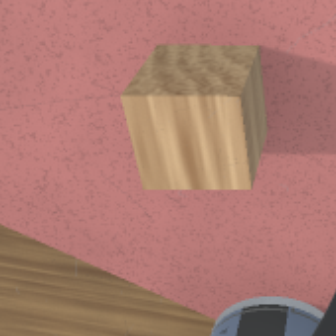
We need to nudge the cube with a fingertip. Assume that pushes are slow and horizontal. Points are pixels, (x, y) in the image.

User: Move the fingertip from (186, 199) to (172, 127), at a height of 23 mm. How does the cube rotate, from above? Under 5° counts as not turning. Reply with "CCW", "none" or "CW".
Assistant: CW
